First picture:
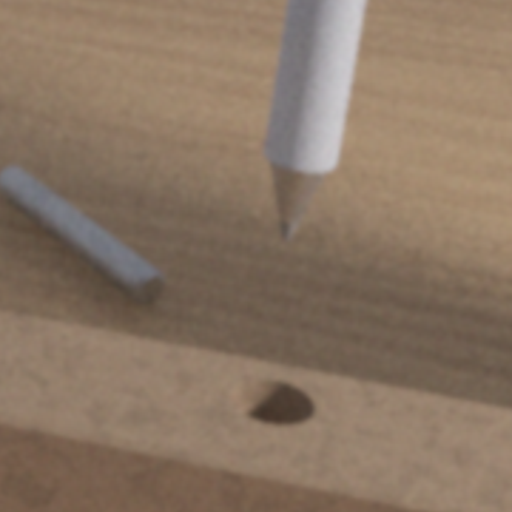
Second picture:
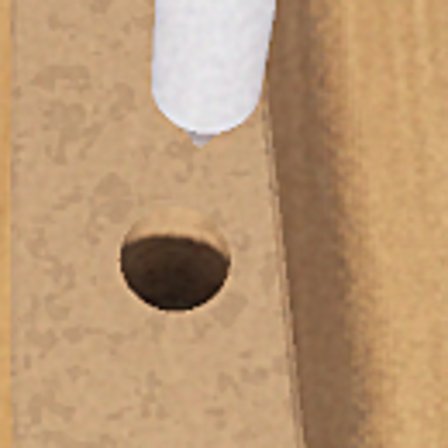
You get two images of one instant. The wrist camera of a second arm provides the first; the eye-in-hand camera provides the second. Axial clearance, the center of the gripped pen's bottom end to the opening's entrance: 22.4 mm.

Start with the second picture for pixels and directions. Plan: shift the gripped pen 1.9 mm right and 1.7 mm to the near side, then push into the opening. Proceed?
No. That move goes the wrong way. Shift the gripped pen 1.9 mm left and 1.7 mm to the near side. Then guide it straight in.
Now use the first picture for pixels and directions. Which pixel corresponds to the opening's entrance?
(273, 401)
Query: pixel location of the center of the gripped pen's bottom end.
(285, 239)
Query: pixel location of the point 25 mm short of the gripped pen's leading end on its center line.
(316, 54)
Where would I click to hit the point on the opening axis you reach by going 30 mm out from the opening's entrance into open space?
(304, 193)
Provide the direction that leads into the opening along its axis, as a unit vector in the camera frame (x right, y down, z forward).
[-0.09, 0.95, 0.31]
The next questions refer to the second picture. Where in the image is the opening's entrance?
(175, 258)
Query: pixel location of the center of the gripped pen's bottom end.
(199, 142)
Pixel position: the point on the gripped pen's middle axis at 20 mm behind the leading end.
(212, 31)
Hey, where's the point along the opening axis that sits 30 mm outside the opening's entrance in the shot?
(179, 118)
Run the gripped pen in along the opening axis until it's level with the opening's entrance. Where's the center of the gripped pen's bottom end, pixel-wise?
(194, 243)
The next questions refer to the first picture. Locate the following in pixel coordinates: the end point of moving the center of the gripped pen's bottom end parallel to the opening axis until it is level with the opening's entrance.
(263, 391)
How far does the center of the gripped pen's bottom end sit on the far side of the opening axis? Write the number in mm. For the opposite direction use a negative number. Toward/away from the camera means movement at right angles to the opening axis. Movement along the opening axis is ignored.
2.1
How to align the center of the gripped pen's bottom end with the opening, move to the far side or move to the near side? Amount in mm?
Near side, 2.1 mm
